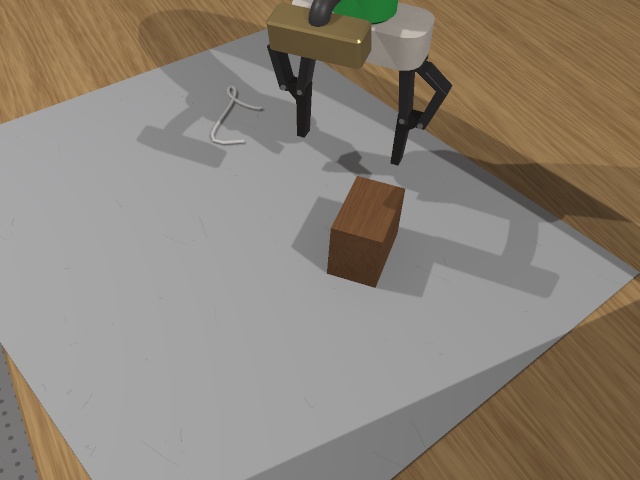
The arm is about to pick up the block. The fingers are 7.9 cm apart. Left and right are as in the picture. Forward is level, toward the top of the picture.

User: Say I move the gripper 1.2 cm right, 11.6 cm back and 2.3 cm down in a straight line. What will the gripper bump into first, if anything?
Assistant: The block
